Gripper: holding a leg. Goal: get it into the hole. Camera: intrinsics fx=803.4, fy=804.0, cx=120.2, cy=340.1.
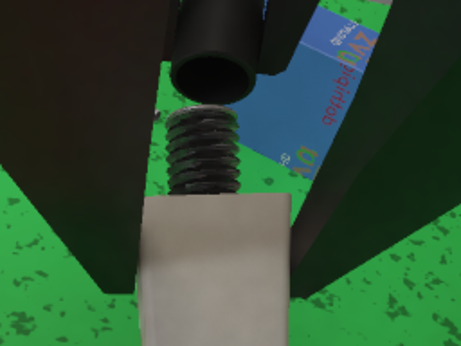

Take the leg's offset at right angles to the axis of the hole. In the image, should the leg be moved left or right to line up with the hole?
Right

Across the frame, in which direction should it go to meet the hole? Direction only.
right

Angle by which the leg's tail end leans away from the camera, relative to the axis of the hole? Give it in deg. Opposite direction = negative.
14

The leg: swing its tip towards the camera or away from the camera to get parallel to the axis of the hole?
away

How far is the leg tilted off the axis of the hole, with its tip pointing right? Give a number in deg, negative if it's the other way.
-10

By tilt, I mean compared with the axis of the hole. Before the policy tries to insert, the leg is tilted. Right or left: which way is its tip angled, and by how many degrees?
Left, 10 degrees

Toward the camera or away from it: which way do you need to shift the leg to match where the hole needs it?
Away

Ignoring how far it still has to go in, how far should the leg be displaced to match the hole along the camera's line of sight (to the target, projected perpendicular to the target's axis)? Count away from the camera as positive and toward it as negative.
+4 mm
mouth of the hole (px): (212,80)
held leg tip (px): (201,117)
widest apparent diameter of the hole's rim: 74 px
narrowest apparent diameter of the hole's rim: 46 px
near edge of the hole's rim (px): (215,56)
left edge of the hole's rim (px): (175,76)
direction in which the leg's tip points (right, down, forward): [-0.03, -1.00, 0.08]
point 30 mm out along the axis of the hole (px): (196,199)
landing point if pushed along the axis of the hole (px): (207,68)
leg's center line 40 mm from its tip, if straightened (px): (178,289)
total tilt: 17°
